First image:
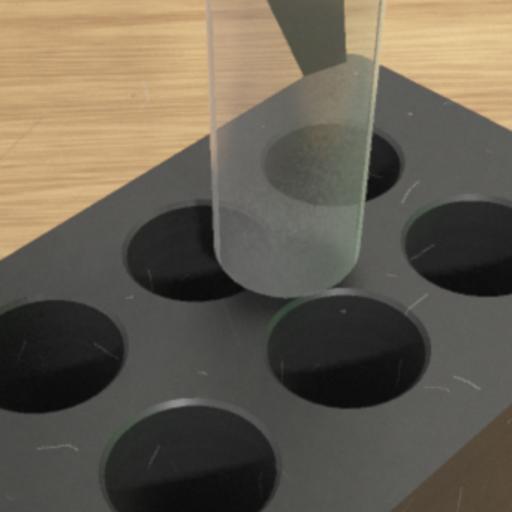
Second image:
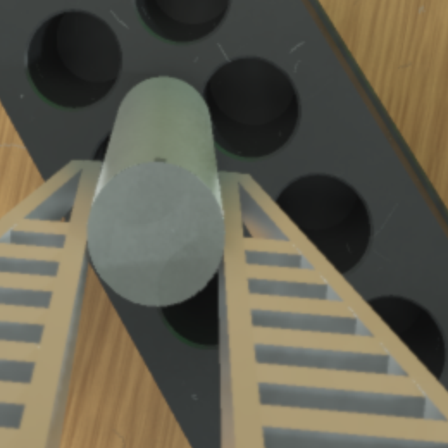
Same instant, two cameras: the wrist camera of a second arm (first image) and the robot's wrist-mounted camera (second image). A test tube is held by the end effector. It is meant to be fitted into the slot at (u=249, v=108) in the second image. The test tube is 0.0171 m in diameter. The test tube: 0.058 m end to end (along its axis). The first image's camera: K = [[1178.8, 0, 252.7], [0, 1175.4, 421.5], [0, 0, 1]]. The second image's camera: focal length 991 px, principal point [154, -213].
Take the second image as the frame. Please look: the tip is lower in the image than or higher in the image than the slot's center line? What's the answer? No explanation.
Lower

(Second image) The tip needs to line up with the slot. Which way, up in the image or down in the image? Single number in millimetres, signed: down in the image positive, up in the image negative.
-2.7

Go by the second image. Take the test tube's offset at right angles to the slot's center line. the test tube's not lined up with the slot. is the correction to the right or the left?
to the right
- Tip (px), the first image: [286, 248]
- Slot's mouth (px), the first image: [346, 345]
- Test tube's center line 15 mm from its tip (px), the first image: [290, 151]
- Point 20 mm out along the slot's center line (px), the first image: [354, 203]
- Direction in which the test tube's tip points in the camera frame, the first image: [0.00, 0.58, 0.81]
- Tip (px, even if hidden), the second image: [163, 123]
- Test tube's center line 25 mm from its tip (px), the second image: [160, 160]
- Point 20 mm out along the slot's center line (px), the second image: [246, 135]
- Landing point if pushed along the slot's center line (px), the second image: [164, 121]
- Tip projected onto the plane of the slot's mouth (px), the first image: [286, 260]
